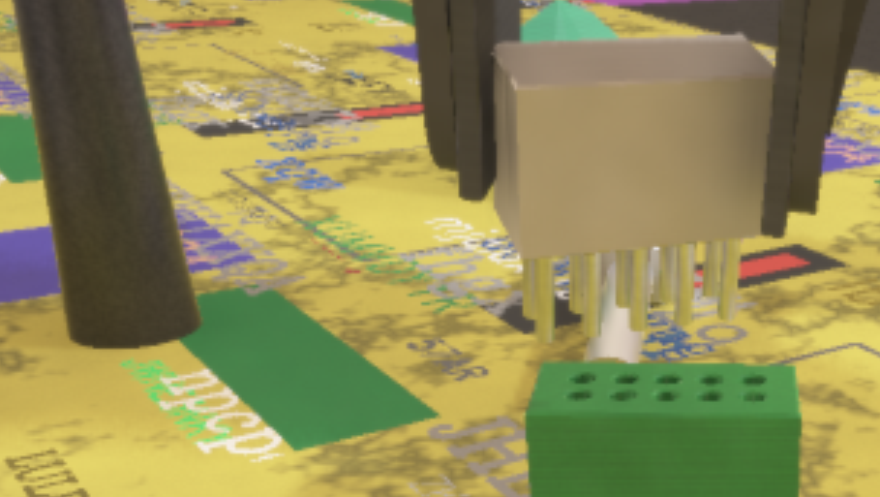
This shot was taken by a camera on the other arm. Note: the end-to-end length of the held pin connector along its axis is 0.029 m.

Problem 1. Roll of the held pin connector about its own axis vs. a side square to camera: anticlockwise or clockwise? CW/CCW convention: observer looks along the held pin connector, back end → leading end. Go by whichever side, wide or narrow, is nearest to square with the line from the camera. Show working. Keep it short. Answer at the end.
Across its leading end, its midline runs from (530, 327) to (726, 304)
Square to the camera, that would run from (527, 310) to (732, 320)
So it's rolled about 18° anticlockwise
So: Anticlockwise
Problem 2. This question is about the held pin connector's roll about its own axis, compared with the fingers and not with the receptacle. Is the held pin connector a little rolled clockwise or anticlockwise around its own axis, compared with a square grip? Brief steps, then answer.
Across its leading end, its midline runs from (530, 327) to (726, 304)
Square in the fingers, that would run from (529, 303) to (732, 327)
So it's rolled about 26° anticlockwise
So: Anticlockwise
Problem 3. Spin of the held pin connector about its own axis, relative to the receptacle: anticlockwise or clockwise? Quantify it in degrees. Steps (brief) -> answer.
Across its leading end, its midline runs from (530, 327) to (726, 304)
Matched to the receptacle, that would run from (527, 307) to (732, 322)
So it's rolled about 21° anticlockwise
So: Anticlockwise, 21°
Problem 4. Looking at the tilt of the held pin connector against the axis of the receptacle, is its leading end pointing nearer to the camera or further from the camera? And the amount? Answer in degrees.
Further, 11°
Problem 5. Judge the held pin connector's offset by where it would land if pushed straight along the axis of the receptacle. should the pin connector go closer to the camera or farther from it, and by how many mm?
farther from the camera, 7.8 mm
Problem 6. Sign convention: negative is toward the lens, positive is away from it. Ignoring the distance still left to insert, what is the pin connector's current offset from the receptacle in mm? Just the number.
-7.8
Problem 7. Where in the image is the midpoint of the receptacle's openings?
(666, 386)
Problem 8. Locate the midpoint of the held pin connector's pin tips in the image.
(631, 315)
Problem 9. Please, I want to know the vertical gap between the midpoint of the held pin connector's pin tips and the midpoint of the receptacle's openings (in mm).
11.7 mm
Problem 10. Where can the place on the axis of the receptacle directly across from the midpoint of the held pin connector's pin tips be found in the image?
(665, 292)
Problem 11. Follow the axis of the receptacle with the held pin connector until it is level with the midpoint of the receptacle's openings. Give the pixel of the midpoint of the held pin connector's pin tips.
(634, 413)
